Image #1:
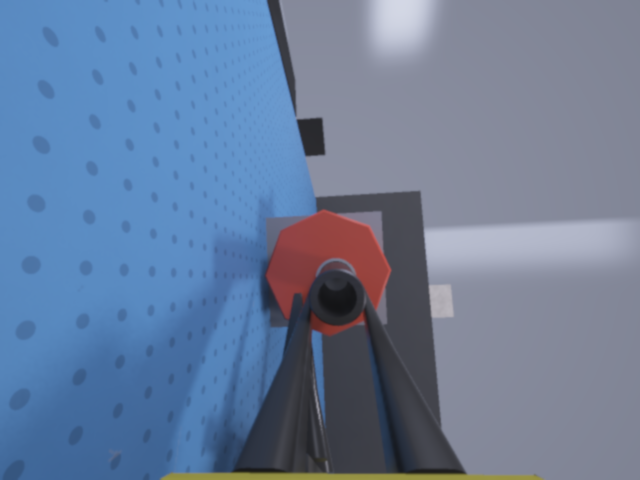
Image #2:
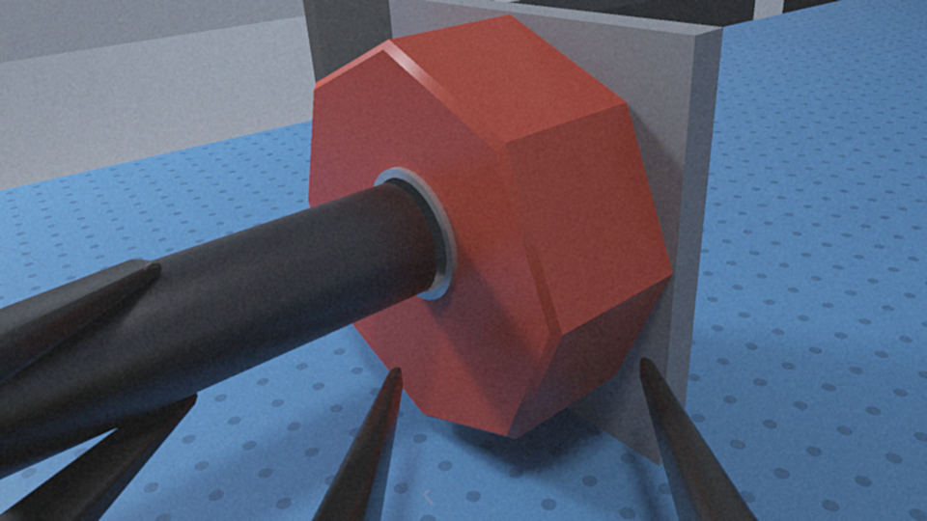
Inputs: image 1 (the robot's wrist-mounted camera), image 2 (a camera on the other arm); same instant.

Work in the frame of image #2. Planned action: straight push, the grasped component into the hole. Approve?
Yes. It's lined up and straight, so guide it straight in.
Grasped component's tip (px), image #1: [336, 278]
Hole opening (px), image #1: [336, 278]
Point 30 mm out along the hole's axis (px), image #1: [336, 283]
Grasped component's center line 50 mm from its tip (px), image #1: [336, 287]
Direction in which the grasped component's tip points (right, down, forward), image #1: [0.07, 0.02, 1.00]
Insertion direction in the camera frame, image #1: [0.07, 0.02, 1.00]
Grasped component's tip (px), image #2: [401, 238]
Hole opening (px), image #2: [409, 235]
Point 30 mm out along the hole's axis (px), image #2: [279, 286]
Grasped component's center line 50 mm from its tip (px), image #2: [162, 331]
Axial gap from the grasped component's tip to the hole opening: 2.0 mm
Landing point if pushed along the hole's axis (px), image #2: [409, 235]
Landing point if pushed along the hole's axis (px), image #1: [336, 278]
